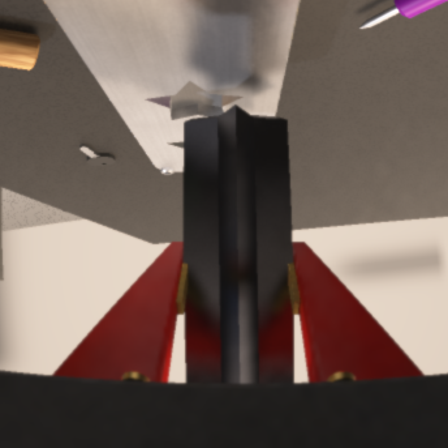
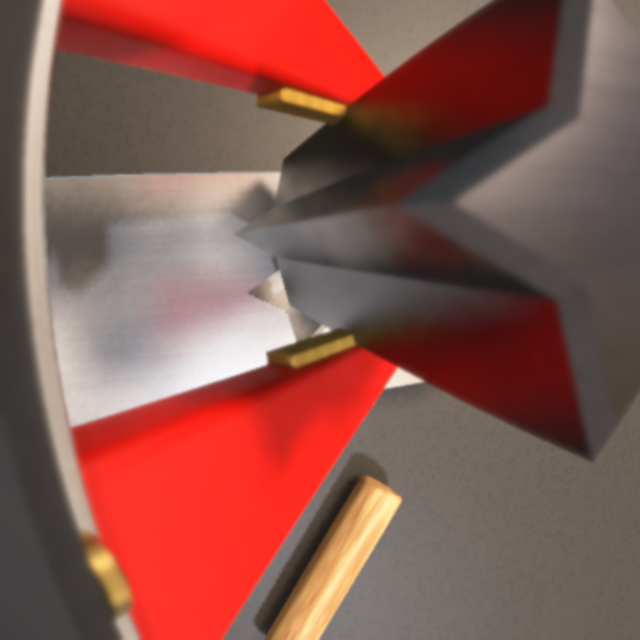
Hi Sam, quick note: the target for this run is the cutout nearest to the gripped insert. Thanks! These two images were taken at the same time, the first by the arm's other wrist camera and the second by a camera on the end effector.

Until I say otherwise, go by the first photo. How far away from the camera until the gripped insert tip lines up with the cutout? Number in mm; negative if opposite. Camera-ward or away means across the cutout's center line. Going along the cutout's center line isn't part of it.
+4.0
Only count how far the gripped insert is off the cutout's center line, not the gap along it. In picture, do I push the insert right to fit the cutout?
No
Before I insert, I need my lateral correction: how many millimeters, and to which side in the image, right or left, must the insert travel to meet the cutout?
12.7 mm, left
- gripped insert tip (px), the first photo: (235, 122)
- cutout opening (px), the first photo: (194, 104)
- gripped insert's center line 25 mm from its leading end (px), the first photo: (237, 203)
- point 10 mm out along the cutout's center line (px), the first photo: (194, 133)
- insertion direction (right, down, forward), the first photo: [0.00, -1.00, 0.07]
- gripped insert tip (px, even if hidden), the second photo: (306, 231)
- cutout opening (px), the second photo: (316, 287)
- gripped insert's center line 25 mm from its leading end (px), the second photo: (336, 228)
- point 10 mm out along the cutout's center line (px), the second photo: (326, 292)
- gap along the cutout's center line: 7.9 mm
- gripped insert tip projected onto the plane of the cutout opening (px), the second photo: (299, 231)
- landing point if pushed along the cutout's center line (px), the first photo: (235, 99)
